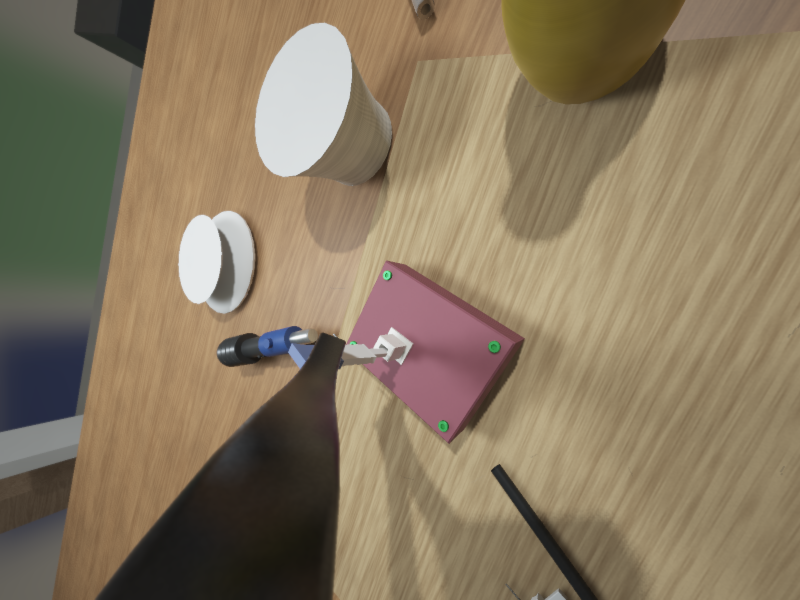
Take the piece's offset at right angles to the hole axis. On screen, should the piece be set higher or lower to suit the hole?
higher

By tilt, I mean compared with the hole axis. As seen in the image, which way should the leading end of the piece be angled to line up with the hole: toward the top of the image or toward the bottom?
top

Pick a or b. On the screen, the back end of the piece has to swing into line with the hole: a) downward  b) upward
a

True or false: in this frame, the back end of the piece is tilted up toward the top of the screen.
True

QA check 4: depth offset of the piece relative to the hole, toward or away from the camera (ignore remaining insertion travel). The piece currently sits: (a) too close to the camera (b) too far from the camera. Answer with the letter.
a

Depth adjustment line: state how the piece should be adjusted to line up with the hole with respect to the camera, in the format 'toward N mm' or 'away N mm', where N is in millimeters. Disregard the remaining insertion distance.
away 1.5 mm

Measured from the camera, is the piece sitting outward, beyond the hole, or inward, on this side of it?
Inward

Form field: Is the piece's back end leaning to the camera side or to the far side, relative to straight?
The back end leans 6° to the far side.

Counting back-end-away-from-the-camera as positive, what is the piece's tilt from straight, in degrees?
6 degrees

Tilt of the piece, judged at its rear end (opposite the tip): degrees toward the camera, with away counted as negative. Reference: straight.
-6°
